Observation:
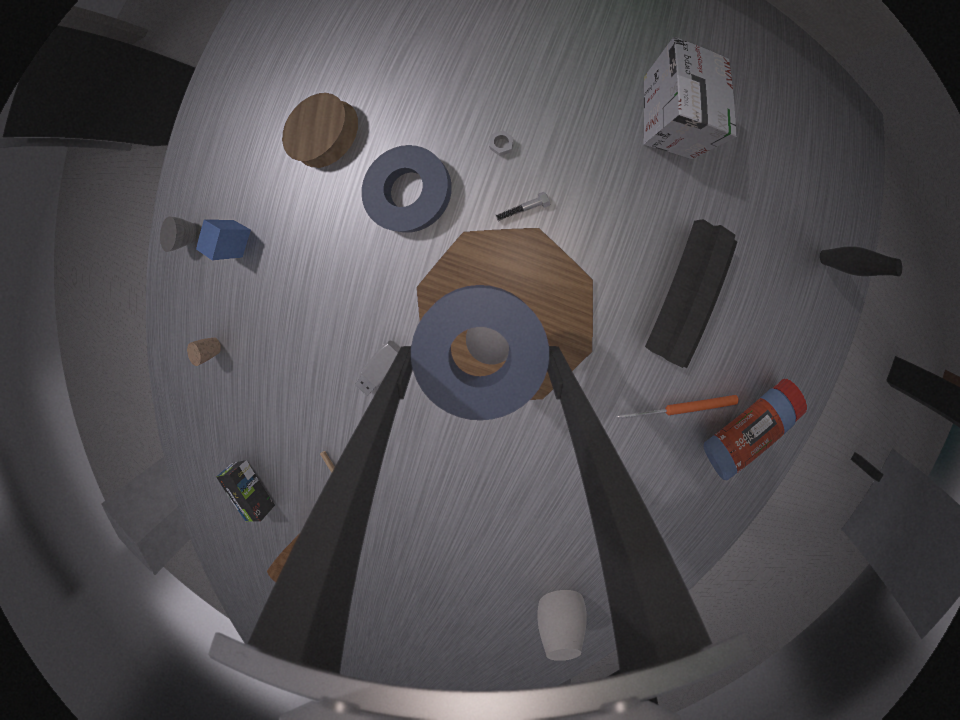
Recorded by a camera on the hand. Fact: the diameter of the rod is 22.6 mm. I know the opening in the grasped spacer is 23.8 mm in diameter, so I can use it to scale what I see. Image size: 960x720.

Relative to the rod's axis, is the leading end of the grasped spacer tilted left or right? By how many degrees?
left, 6°
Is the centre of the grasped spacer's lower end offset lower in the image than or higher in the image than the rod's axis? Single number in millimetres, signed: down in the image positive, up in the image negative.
0.8
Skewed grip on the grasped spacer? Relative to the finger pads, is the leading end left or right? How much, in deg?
0°
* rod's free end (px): (490, 340)
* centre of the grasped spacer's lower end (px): (479, 349)
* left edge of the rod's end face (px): (465, 339)
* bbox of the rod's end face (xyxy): [465, 315, 516, 364]
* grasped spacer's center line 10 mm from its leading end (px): (479, 356)
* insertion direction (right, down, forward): [0.11, -0.30, 0.95]
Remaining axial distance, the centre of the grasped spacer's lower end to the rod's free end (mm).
Hard to tell when looking along the axis: probably 3 to 19 mm. A side view would help.
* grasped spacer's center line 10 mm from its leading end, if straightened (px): (477, 355)
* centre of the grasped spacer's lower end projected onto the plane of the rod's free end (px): (483, 341)
